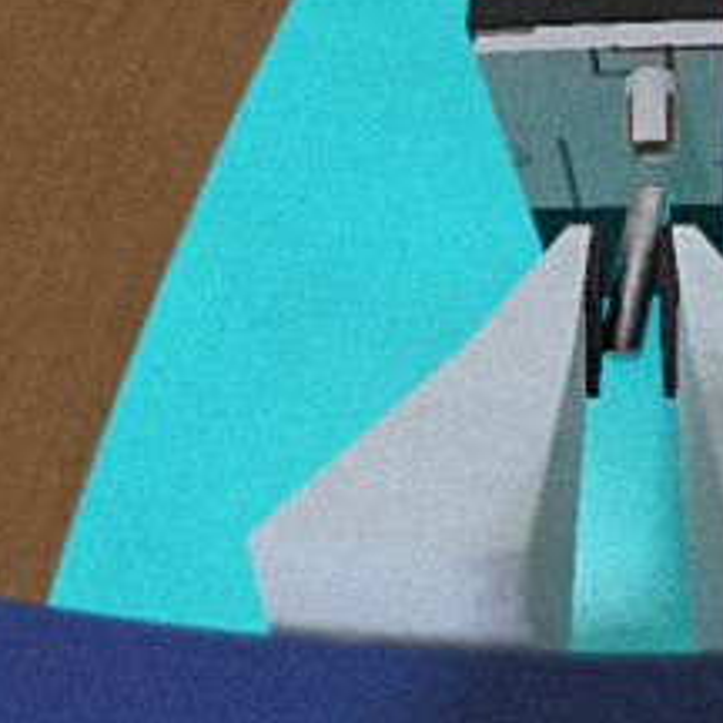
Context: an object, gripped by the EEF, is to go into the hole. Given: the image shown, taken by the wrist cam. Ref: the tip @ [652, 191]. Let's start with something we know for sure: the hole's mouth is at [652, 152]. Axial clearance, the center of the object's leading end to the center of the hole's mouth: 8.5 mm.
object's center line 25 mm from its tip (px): [624, 332]
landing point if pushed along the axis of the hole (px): [652, 145]
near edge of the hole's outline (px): [651, 142]
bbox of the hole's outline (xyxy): [632, 142, 671, 161]

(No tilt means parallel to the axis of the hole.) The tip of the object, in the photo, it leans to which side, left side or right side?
right

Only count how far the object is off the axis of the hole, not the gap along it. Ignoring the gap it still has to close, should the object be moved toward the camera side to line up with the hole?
No

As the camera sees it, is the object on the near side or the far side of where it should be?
the near side
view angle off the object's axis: 62 deg
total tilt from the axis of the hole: 11 deg
